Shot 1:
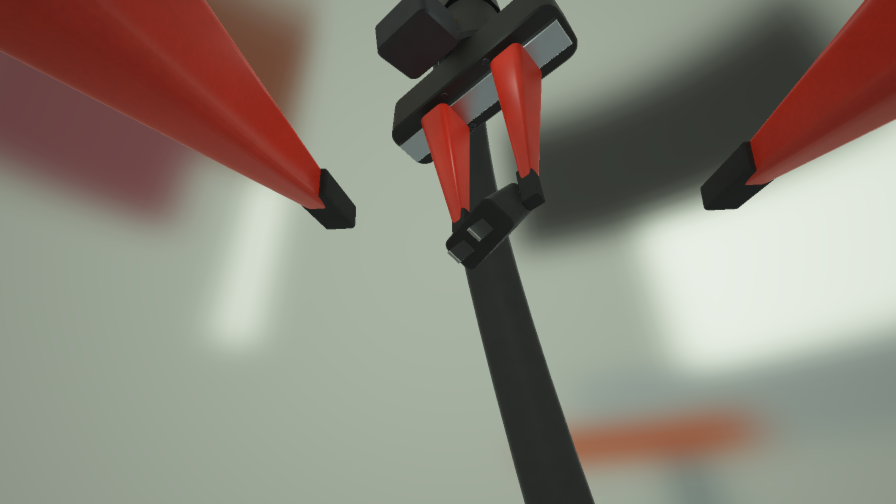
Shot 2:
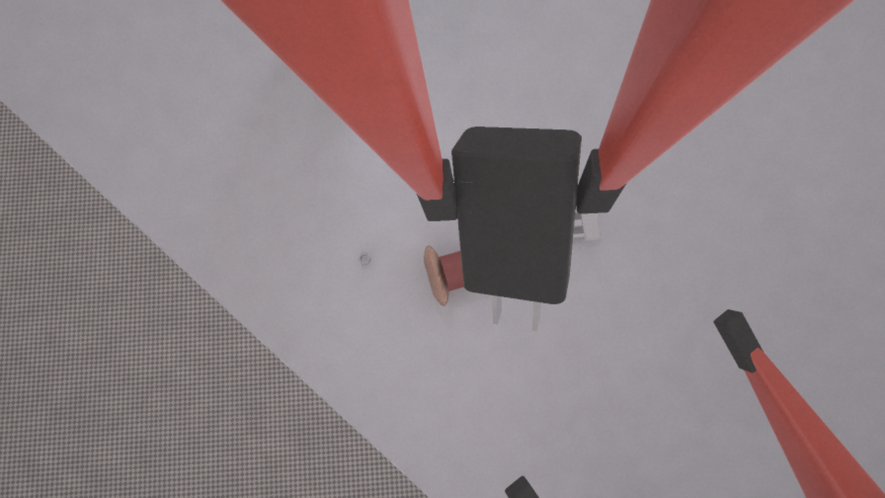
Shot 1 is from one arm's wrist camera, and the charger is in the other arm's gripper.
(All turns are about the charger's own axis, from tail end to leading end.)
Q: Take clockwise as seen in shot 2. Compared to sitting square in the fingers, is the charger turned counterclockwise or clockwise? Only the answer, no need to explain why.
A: Clockwise

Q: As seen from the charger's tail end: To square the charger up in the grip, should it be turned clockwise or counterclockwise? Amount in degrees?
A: 15° counterclockwise
